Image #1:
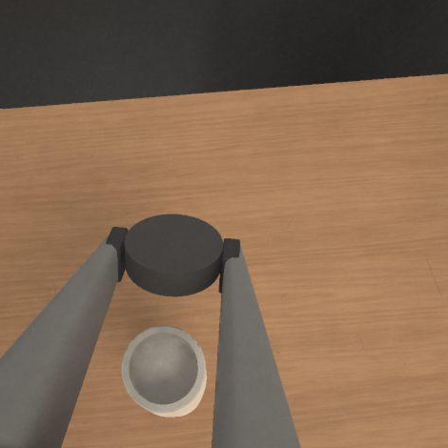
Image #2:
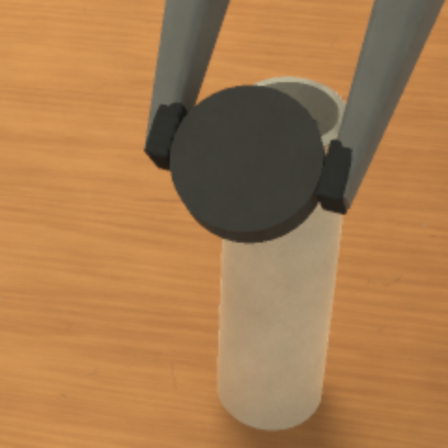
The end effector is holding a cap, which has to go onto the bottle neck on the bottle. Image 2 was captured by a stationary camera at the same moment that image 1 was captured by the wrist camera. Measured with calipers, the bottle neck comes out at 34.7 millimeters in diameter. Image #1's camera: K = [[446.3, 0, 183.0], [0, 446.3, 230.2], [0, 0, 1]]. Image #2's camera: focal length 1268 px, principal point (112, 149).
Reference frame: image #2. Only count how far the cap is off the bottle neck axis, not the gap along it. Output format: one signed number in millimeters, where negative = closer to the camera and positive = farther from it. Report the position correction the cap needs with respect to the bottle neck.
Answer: 40.1
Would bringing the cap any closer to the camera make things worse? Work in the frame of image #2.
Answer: Yes
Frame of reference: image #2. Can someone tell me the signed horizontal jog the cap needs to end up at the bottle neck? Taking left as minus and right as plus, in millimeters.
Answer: +9.8 mm
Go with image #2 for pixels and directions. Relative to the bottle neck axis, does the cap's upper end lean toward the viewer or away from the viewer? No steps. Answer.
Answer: toward
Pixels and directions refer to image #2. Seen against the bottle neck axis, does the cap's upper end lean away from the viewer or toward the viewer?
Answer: toward
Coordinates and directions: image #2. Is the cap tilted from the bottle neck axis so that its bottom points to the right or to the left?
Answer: right
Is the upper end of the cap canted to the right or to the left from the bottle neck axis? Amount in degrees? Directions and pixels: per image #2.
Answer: 8 degrees left
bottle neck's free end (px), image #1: (163, 367)
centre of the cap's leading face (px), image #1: (173, 263)
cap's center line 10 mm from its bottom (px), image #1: (173, 245)
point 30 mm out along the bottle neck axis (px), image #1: (157, 358)
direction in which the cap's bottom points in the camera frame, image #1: [-0.04, 0.81, 0.58]
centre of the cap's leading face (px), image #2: (251, 171)
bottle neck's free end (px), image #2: (290, 110)
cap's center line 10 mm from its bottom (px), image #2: (246, 159)
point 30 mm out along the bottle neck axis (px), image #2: (297, 27)
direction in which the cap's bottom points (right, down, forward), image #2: [0.23, 0.32, 0.92]
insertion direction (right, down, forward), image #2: [0.03, 0.76, 0.65]
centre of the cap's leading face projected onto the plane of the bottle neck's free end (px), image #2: (250, 200)
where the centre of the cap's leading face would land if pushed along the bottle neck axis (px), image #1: (174, 271)
